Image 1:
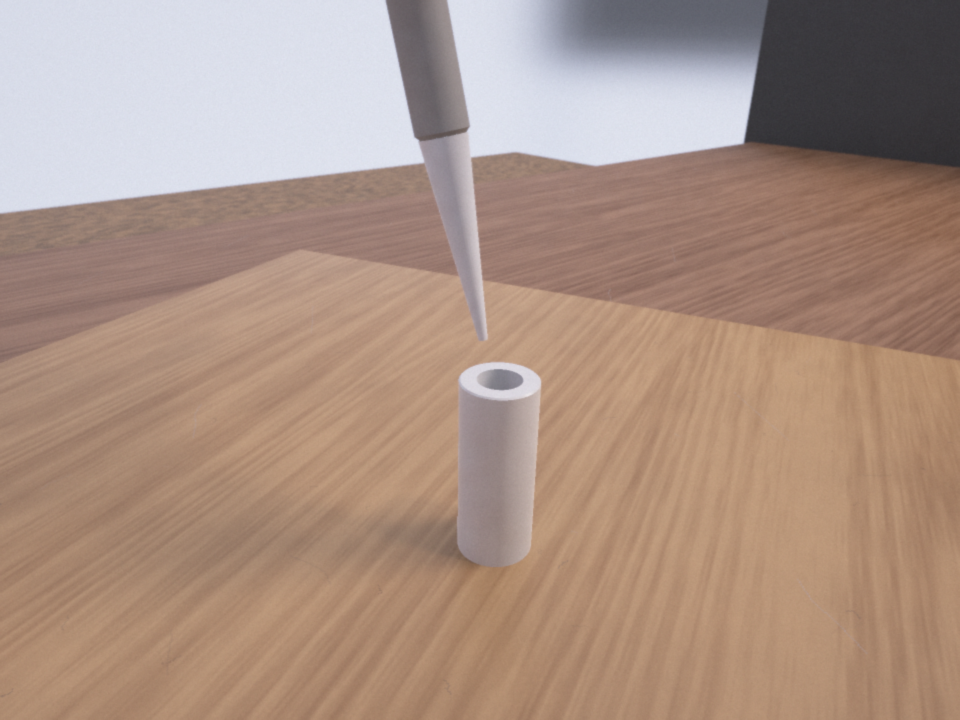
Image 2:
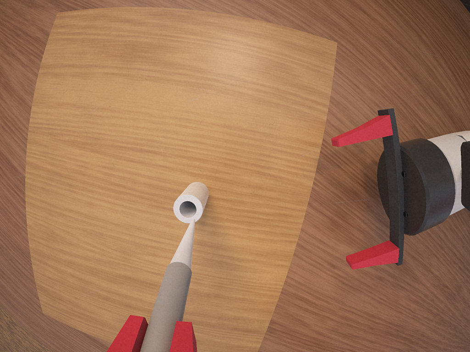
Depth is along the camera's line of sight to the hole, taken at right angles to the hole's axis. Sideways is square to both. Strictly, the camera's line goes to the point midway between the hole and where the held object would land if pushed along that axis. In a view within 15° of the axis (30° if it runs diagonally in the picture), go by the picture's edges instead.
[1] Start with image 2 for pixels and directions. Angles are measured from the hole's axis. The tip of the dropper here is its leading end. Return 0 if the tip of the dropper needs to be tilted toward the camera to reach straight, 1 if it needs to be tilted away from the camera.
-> 1
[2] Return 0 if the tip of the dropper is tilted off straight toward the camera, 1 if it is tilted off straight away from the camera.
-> 0
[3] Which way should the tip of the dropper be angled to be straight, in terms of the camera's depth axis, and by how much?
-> Away from the camera, 12°
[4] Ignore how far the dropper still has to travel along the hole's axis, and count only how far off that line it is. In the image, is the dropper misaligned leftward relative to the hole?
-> No
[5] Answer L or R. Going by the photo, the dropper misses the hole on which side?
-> R
